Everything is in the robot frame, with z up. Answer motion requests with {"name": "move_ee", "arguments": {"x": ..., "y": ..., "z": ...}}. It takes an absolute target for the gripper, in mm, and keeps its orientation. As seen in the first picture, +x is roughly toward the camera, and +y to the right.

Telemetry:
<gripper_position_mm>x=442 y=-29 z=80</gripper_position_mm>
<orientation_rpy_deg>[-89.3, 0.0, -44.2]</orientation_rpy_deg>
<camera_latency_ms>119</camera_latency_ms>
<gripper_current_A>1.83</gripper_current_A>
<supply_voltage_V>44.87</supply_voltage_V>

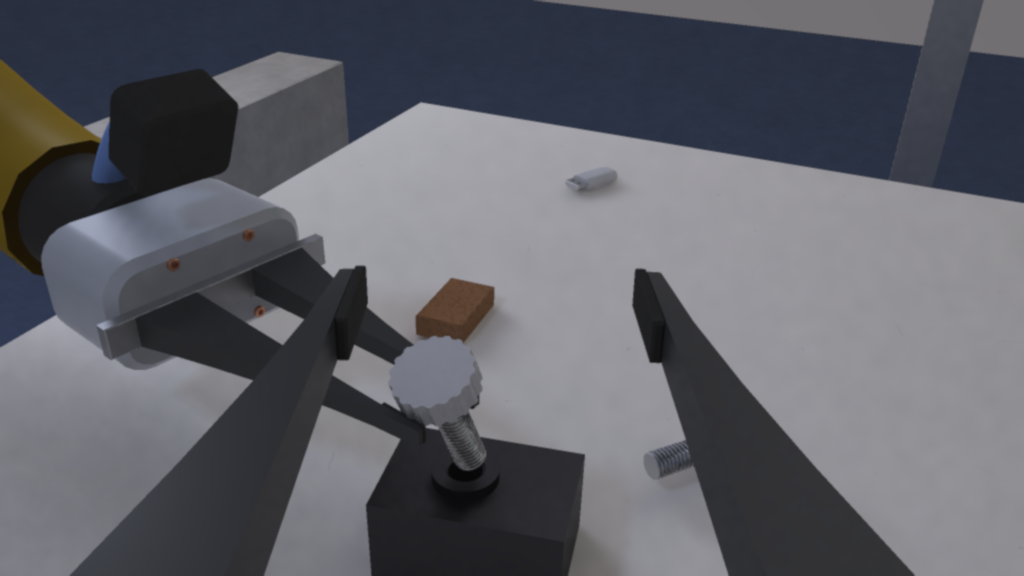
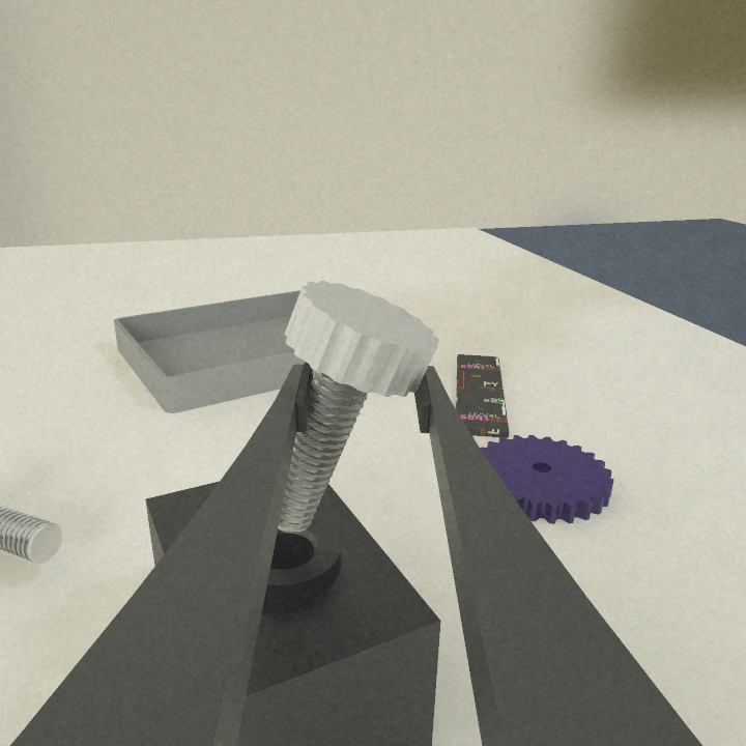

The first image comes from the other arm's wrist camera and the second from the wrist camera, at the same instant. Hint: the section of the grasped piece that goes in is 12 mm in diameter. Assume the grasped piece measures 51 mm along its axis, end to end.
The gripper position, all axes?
x=442 y=-29 z=80
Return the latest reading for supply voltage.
44.87 V
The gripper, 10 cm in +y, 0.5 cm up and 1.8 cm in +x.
{"name": "move_ee", "arguments": {"x": 460, "y": 71, "z": 85}}
